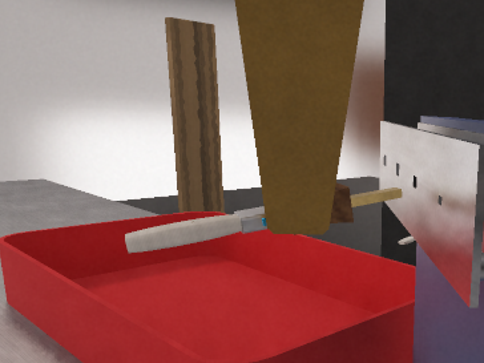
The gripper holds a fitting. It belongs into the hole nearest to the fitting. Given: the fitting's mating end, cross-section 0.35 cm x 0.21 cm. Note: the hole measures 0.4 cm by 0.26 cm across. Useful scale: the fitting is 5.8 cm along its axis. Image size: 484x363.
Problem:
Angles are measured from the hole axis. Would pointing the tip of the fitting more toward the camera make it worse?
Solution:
No
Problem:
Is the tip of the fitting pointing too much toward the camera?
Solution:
No
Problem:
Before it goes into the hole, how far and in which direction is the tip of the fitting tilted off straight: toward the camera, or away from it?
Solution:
15° away from the camera
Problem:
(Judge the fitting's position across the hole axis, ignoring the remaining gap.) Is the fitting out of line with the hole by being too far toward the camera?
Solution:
Yes
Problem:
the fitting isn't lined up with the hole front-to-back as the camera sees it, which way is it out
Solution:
forward, toward the camera
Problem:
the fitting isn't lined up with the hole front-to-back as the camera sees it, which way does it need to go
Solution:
back, away from the camera
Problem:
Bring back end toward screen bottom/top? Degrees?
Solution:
Toward screen top, 10°
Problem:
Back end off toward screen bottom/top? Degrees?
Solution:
Toward screen bottom, 10°
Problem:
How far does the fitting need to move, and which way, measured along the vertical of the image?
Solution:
2.5 mm toward the top
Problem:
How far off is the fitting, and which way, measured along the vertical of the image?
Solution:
2.5 mm toward the bottom
